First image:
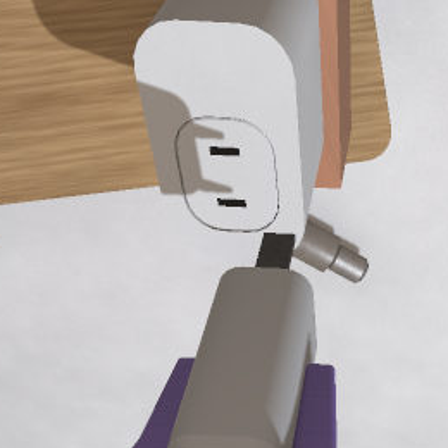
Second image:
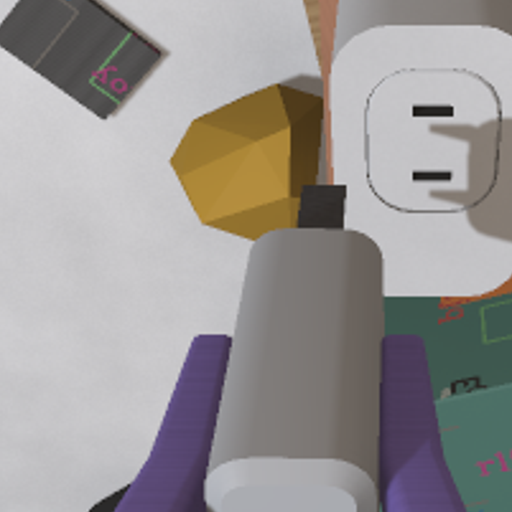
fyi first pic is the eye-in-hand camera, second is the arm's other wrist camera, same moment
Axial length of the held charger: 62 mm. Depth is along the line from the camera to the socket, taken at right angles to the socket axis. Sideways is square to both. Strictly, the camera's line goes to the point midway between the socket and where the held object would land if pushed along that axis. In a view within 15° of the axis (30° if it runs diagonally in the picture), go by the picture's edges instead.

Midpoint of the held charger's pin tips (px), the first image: [282, 261]
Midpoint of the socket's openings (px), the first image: [228, 177]
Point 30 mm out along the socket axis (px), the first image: [200, 251]
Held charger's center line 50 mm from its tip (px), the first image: [242, 438]
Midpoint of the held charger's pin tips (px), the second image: [326, 224]
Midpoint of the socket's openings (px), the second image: [432, 144]
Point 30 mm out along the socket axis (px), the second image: [436, 247]
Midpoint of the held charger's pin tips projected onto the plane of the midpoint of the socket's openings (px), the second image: [335, 129]
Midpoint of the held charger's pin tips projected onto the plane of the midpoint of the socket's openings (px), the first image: [299, 192]
